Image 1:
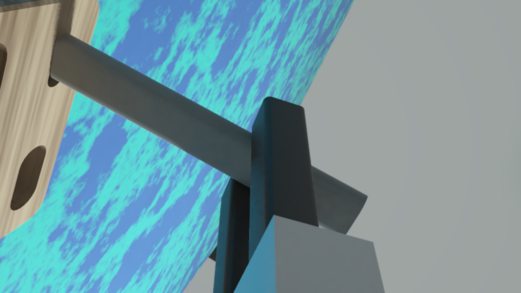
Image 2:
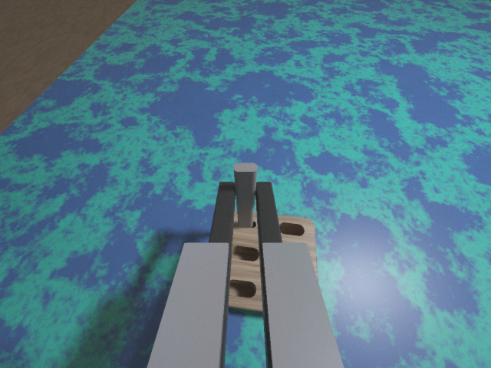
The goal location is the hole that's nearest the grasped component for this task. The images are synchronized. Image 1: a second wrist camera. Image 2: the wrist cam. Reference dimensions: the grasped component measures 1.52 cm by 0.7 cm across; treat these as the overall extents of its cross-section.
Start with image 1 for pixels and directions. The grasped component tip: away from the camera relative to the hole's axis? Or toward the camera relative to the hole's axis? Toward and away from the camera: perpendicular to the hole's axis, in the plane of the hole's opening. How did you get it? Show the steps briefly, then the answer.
Image 1: leading end at (60, 55), hole at (59, 64)
Image 2: leading end at (245, 224), hole at (248, 223)
Let g be the gap along the axis, d the offset away from image 1's camera, and s the offset downward in image 1
s ≈ -2.4 mm
In image 1 it looks -1.0 mm out along the axis: 0.89 g + 0.46 d = -1.0
In image 2 it looks -0.9 mm out along the axis: 0.36 g + 0.8 d - 0.48 s = -0.9
Solving: g = 0.3 mm, d = -2.7 mm
Answer: toward
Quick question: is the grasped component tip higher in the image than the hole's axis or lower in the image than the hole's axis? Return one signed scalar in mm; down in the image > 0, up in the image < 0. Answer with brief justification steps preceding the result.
Leading end at (60, 55), hole at (59, 64)
Gap along the axis ≈ 0.3 mm
Pushed straight in, it lands at (59, 55)
Its miss has a component of 8.0 px up in the image
Scale that way ≈ 3.39 px/mm
Offset = 8.0 / 3.39 = 2.4 mm
Answer: -2.4
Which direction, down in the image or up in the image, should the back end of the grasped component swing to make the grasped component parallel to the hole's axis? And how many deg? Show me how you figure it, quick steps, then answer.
Leading end at (60, 55)
50 mm back along its center line: (207, 136)
If it were straight, that would be at (206, 139)
The difference has a component of 3.2 px up in the image
At about 3.54 px/mm, that's 3.2 / 3.54 = 0.9 mm
Its back end leans asin(0.9 / 50) = 1° that way, so its leading end points down in the image
Answer: down, 1°
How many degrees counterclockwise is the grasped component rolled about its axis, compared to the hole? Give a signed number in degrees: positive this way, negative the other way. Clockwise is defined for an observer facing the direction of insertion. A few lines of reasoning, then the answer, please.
Across its leading end, its midline runs from (56, 77) to (64, 33)
Matched to the hole, that would run from (54, 78) to (66, 32)
So it's rolled about 7° counterclockwise
Answer: +7
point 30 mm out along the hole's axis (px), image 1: (144, 113)
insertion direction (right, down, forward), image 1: [-0.86, -0.49, 0.10]
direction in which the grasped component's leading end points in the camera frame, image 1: [-0.87, -0.48, 0.11]
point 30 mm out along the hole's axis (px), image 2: (250, 211)
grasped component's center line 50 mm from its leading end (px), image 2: (245, 201)
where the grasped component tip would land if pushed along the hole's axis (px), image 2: (245, 224)
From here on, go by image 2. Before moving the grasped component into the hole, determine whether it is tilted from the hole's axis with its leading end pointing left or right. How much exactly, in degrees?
right, 1°
